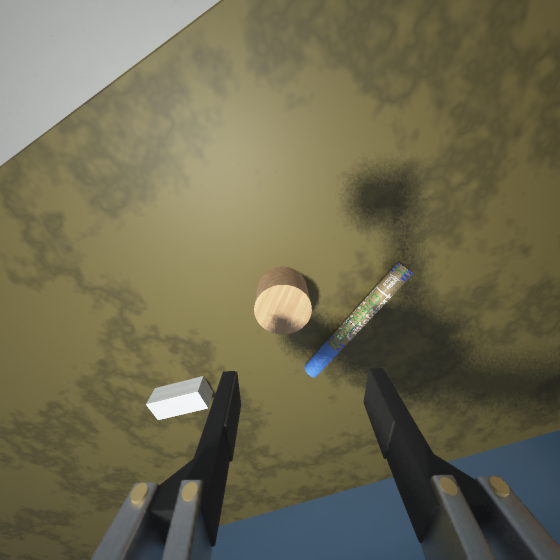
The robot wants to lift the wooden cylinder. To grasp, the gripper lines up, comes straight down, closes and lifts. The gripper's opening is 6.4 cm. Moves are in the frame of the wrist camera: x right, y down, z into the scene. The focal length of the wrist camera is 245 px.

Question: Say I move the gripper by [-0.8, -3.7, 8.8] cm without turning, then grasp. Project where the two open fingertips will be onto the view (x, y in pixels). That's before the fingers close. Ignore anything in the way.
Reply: [246, 300] and [320, 298]

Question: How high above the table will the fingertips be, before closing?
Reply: 1.9 cm

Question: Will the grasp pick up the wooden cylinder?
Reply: Yes
